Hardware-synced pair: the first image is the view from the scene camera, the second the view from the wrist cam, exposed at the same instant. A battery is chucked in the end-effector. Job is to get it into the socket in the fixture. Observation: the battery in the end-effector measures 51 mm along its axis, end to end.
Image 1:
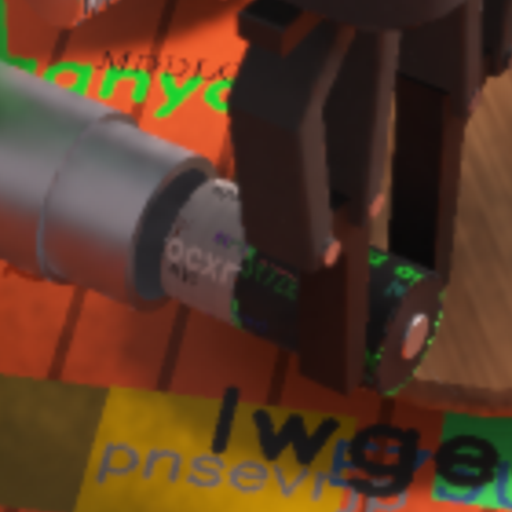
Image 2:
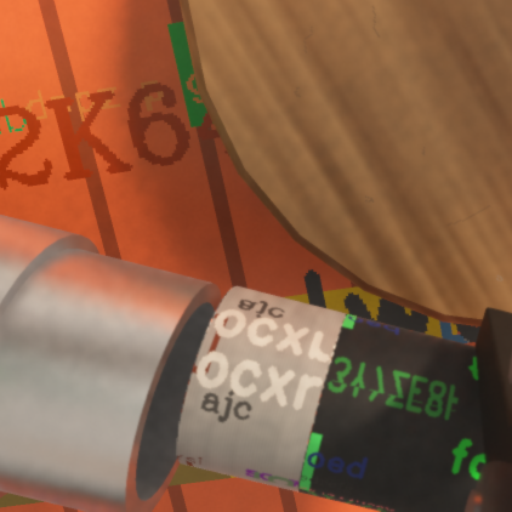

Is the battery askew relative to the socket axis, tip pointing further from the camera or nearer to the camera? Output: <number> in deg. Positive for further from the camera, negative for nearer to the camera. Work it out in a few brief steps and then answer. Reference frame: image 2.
If it were straight, the battery would be seen about 79° from end-on
It's seen about 79° from end-on
Its back end leans 79 - 79 = 0°
Final answer: 0
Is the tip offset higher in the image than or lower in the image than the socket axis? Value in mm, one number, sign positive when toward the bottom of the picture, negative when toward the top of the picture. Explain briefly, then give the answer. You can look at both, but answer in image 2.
Tip at (209, 372), socket at (179, 398)
Gap along the axis ≈ 2.9 mm
Pushed straight in, it lands at (189, 367)
Its miss has a component of 32.9 px toward the top of the picture
Scale that way ≈ 7.23 px/mm
Offset = 32.9 / 7.23 = 4.6 mm
Final answer: -4.6
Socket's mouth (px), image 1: (172, 234)
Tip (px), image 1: (195, 237)
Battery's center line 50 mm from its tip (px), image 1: (410, 335)
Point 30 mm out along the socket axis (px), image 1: (299, 289)
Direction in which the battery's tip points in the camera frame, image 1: [-0.78, -0.33, 0.53]
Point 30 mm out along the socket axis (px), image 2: (382, 448)
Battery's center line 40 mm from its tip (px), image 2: (474, 437)
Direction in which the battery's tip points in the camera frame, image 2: [-0.97, -0.25, -0.05]
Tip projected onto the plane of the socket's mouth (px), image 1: (184, 232)
